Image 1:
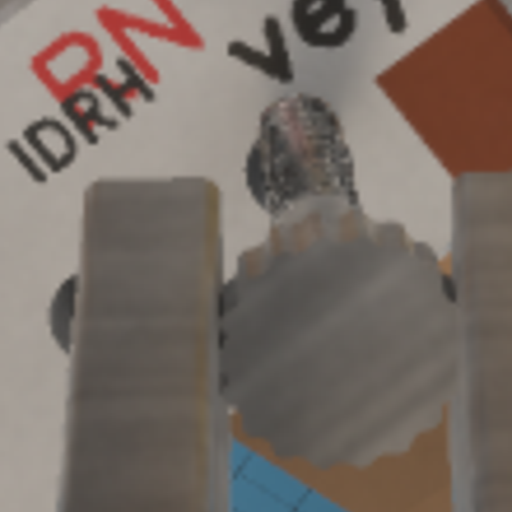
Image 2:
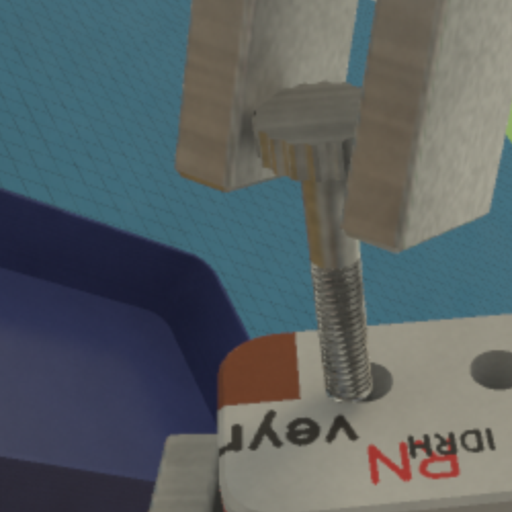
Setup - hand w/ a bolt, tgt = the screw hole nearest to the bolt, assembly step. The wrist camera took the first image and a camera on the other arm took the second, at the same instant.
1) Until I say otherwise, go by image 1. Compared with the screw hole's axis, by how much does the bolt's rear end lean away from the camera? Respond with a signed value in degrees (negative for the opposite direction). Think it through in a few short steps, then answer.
Tip at (299, 132)
20 mm back along its center line: (331, 297)
If it were straight, that would be at (295, 276)
The difference has a component of 21.7 px farther from the camera
At about 23.89 px/mm, that's 21.7 / 23.89 = 0.9 mm
Its rear end leans asin(0.9 / 20) = 3° that way, so its tip points closer to the camera
Final answer: +3
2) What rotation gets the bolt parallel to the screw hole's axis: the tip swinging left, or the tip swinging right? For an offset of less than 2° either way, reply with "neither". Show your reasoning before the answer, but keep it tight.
Tip at (299, 132)
20 mm back along its center line: (331, 297)
If it were straight, that would be at (295, 276)
The difference has a component of 36.1 px right
At about 25.27 px/mm, that's 36.1 / 25.27 = 1.4 mm
Its rear end leans asin(1.4 / 20) = 4° that way, so its tip points left
Final answer: Right
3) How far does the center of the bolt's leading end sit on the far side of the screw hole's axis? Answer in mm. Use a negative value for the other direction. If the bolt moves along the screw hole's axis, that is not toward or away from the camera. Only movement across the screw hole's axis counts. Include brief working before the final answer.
Image 1: tip at (299, 132), screw hole at (299, 171)
Image 2: tip at (349, 389), screw hole at (363, 381)
Let g be the gap along the axis, d the offset away from image 1's camera, and s the offset to the right in image 1
s ≈ -0.1 mm
In image 1 it looks -1.8 mm out along the axis: 0.3 g + 0.95 d = -1.8
In image 2 it looks -0.6 mm out along the axis: 0.72 g + 0.56 d + 0.41 s = -0.6
Solving: g = 0.9 mm, d = -2.2 mm
Final answer: -2.2
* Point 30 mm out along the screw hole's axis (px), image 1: (294, 414)
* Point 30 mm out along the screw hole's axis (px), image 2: (345, 68)
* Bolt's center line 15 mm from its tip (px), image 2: (333, 237)
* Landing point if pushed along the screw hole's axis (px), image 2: (349, 397)
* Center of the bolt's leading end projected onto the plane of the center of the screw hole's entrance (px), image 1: (299, 126)
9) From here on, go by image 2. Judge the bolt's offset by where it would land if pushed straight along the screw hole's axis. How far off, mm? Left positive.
1.2 mm
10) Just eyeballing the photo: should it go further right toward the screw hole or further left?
It should go further right.
